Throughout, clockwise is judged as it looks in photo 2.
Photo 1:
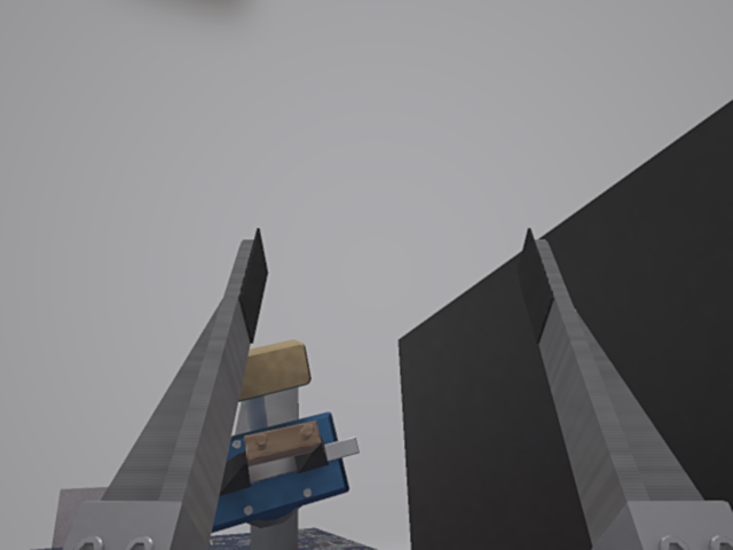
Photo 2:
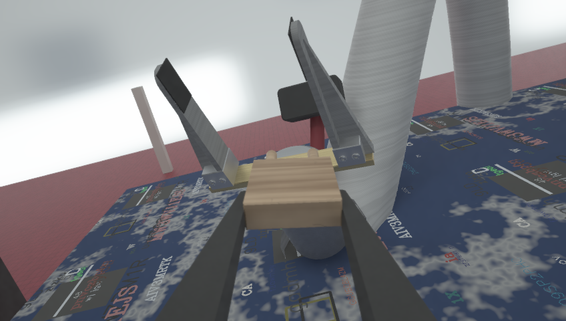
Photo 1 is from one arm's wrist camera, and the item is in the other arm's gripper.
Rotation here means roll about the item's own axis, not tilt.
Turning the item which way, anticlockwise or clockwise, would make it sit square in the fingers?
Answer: Clockwise
